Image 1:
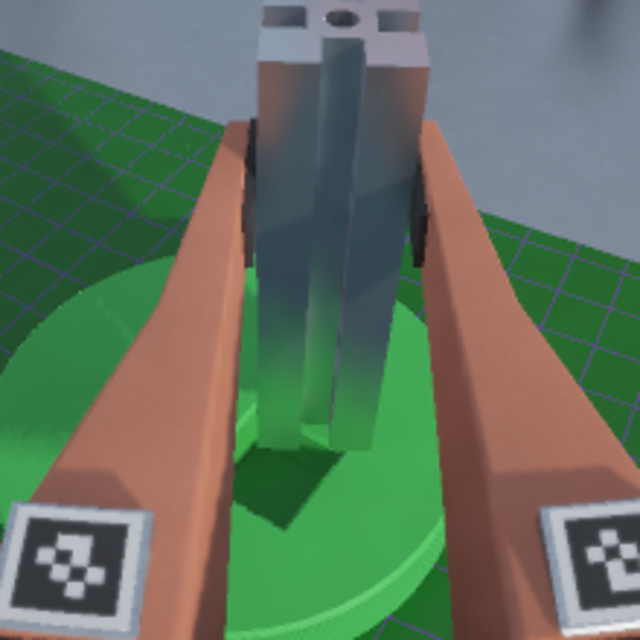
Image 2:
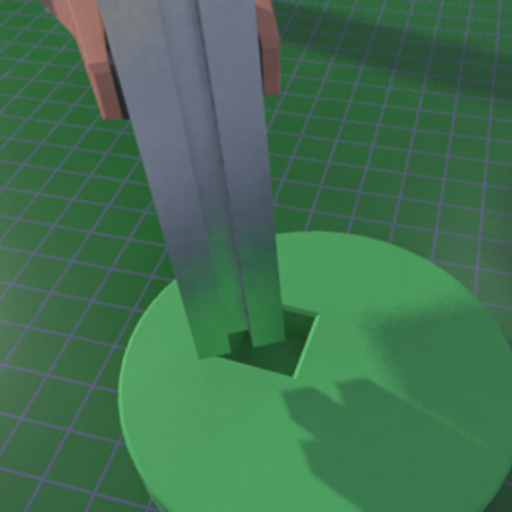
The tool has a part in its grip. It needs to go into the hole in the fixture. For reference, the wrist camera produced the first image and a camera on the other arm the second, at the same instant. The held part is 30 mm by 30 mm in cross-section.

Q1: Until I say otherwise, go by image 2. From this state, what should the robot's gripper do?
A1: Swing the part's tail end 2.7 deg right and 2.8 deg closer to the camera, pivoting on its lower end. Twist it 32.4 deg clockwise, as seen from its tail end. Shift the part 12.1 mm right and 7.8 mm farther from the camera. Then slide it straight in.

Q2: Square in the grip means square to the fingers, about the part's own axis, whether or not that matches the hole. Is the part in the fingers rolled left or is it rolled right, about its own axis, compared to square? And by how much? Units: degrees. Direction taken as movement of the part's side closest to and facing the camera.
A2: left, 0.3 deg

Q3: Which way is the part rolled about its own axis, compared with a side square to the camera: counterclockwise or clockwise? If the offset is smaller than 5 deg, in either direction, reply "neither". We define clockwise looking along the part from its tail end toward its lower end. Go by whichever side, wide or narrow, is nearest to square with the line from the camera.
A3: neither
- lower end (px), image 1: (314, 404)
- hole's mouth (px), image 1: (269, 463)
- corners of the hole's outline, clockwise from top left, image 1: (256, 407), (341, 451), (283, 525), (195, 475)
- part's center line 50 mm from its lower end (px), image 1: (323, 285)
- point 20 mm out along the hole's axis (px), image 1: (266, 423)
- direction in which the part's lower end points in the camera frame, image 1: [-0.04, 0.79, 0.61]
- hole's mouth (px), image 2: (267, 334)
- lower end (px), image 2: (234, 318)
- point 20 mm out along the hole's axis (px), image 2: (266, 301)
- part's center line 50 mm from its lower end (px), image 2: (212, 203)
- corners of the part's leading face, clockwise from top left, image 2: (186, 298), (265, 280), (285, 340), (198, 360)
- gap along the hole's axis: 21.2 mm
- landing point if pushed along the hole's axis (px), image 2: (238, 353)
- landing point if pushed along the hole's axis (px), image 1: (314, 447)

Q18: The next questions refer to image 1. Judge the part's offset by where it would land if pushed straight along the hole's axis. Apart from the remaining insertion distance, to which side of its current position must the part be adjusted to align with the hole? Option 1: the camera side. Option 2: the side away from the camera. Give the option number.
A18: 1

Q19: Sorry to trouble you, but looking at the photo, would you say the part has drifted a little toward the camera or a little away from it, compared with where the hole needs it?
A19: away
